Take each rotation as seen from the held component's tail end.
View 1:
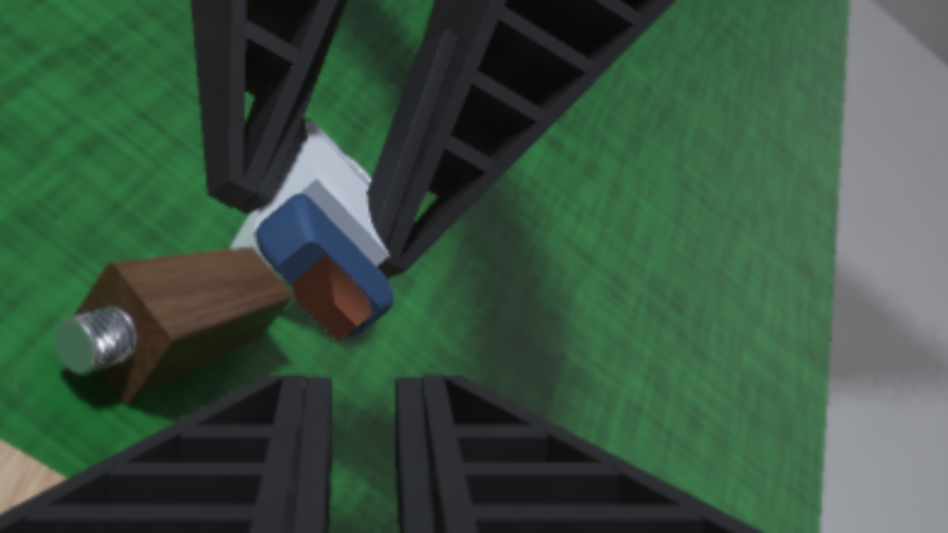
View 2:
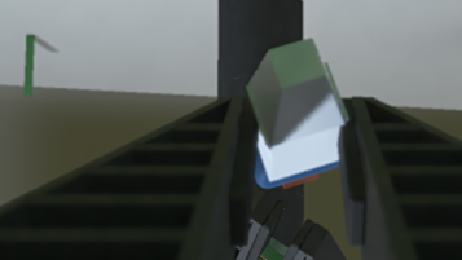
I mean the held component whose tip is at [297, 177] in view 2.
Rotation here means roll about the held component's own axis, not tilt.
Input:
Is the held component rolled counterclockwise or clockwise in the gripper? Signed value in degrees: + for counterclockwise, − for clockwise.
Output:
18
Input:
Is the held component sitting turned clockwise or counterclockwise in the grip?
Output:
counterclockwise
